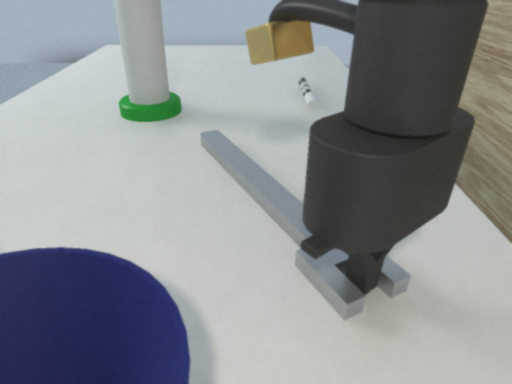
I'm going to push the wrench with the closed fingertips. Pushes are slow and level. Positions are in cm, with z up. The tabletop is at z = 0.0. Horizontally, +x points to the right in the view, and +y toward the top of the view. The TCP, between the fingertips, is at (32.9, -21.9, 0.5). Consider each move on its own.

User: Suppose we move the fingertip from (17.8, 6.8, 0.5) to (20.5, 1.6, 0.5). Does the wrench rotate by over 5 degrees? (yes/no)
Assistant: no

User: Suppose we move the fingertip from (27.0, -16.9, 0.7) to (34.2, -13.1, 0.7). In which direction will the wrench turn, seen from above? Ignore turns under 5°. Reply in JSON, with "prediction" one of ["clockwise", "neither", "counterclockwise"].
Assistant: {"prediction": "counterclockwise"}

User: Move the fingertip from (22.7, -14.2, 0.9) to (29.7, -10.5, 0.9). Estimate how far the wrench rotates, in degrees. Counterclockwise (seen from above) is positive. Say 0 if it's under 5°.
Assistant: 11

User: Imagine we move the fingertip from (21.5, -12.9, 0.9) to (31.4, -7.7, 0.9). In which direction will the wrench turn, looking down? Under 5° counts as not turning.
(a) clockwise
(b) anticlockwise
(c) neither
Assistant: a

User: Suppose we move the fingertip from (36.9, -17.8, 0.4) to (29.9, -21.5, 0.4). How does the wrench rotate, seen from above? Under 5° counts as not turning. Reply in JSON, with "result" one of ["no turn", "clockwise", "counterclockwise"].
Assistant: {"result": "clockwise"}

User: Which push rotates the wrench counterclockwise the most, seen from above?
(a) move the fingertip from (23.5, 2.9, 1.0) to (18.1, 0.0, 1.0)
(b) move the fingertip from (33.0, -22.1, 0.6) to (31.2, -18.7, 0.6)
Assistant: (a)

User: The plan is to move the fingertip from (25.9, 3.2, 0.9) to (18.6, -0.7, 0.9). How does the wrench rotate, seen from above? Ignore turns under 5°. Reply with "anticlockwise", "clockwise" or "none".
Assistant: anticlockwise

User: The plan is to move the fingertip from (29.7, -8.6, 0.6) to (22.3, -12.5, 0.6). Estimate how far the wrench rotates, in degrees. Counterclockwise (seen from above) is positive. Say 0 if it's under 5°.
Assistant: 26

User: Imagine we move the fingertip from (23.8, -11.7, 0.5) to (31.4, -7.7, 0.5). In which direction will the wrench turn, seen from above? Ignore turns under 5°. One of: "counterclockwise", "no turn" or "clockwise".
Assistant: clockwise
